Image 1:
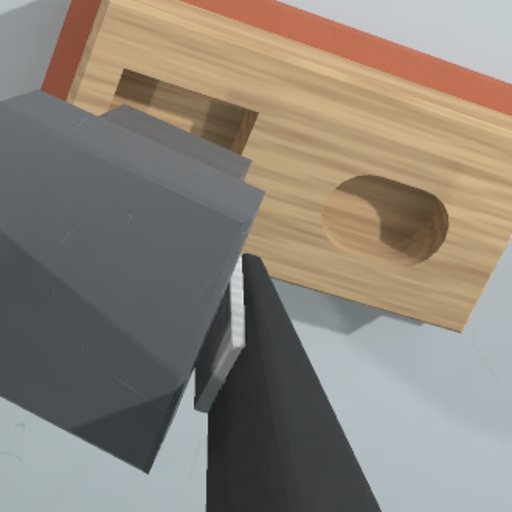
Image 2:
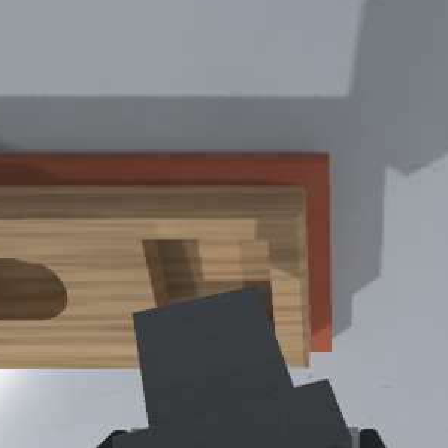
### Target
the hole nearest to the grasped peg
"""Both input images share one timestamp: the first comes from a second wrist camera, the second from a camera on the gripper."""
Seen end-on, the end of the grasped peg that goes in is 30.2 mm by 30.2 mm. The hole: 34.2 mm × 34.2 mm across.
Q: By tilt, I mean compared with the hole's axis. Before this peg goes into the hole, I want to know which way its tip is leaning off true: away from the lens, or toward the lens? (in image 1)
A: Away from the lens
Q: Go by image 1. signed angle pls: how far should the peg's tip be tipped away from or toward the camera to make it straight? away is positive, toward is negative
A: -14.4°
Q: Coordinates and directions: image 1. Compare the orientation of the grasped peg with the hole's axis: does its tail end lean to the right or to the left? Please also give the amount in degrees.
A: Left, 15.1 deg
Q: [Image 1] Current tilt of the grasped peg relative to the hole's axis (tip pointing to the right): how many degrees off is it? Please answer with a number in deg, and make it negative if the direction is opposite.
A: 15.1
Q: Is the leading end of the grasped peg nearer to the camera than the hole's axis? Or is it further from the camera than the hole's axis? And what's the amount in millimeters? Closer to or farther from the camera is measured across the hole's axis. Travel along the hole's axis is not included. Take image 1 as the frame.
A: 0 mm
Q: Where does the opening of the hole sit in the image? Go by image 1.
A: (167, 153)
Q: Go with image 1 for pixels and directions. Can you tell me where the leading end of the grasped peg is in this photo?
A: (162, 195)
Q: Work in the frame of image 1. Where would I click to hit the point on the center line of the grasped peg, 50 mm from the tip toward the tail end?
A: (77, 280)
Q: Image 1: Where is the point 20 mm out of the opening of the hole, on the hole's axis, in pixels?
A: (169, 194)
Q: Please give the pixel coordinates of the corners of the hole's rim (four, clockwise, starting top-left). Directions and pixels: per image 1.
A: (123, 68), (259, 112), (209, 233), (77, 193)
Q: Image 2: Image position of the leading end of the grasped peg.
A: (204, 339)
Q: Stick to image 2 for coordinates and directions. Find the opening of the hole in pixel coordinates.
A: (212, 289)
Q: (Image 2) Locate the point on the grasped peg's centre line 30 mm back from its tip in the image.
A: (228, 435)
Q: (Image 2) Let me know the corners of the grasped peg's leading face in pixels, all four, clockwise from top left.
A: (132, 312), (257, 284), (265, 361), (155, 389)
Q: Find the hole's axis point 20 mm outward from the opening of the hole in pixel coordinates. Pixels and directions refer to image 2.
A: (199, 336)
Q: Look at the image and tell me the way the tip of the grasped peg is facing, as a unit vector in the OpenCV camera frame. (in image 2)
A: [-0.34, -0.65, 0.68]
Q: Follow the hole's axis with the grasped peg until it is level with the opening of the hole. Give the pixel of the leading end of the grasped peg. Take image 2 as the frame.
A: (217, 289)
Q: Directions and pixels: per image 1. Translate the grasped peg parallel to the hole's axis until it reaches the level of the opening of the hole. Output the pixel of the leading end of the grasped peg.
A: (161, 151)
